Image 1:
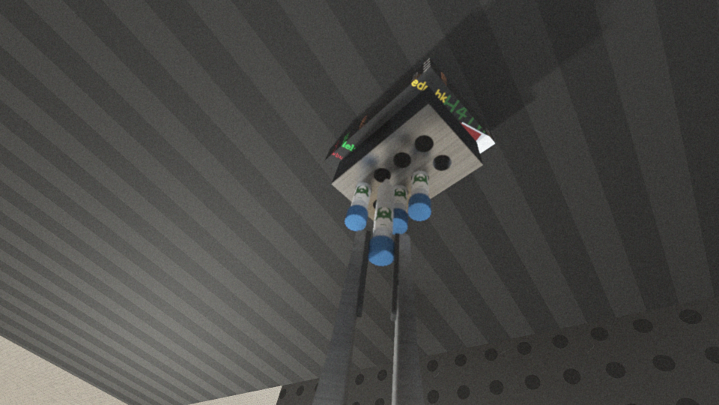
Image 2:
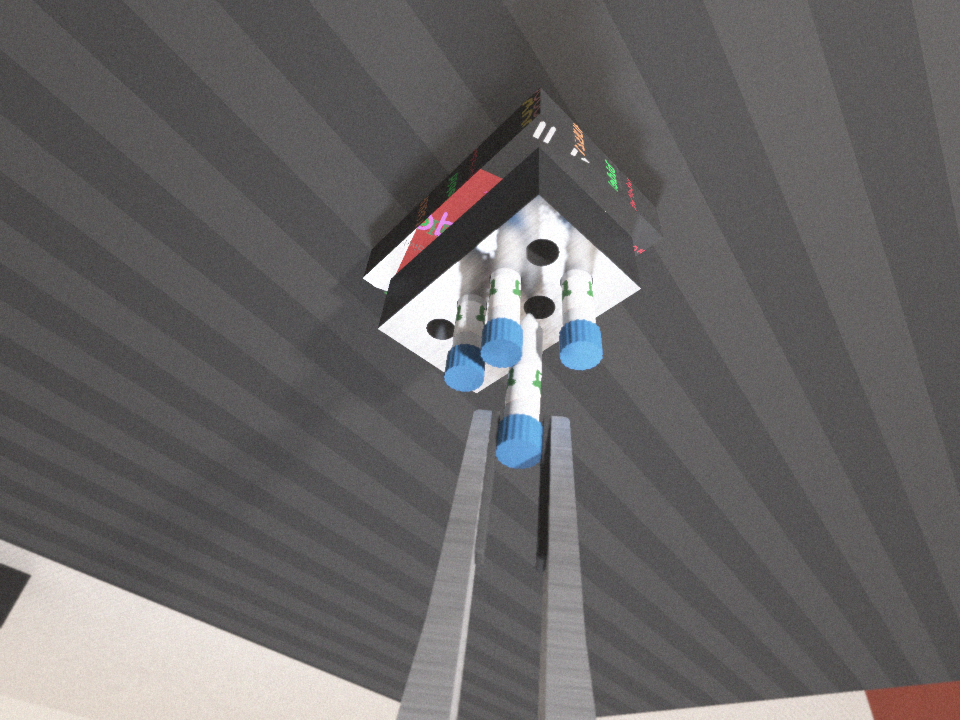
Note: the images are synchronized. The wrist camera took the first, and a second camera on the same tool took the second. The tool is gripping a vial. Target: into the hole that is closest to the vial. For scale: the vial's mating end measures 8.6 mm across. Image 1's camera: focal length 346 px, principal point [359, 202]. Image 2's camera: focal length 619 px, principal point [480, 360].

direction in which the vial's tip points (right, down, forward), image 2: [0.11, -0.67, 0.74]
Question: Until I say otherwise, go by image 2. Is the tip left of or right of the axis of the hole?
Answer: left
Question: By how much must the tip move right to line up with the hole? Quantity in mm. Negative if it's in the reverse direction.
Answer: 2.9
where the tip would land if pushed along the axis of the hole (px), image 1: [387, 176]
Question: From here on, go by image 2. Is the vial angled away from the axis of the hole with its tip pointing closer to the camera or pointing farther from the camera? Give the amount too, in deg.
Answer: 5° farther
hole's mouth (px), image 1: [382, 175]
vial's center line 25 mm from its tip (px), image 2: [524, 374]
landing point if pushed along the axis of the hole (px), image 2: [529, 306]
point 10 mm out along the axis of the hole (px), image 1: [380, 185]
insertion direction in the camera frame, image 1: [0.15, -0.60, 0.79]
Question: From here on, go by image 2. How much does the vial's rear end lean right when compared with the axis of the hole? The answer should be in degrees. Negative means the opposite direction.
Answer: -2
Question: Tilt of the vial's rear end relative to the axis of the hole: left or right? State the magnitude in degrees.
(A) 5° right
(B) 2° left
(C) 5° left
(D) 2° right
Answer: B
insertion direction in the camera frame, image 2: [0.07, -0.73, 0.68]
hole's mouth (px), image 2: [539, 307]
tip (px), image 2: [529, 316]
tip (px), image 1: [386, 180]
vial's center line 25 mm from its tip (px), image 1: [384, 213]
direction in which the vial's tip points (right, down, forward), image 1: [0.11, -0.67, 0.74]
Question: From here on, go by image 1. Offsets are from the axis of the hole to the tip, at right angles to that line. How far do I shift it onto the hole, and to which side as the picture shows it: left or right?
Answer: 3.0 mm to the left
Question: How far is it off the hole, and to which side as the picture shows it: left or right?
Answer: 3.0 mm to the right
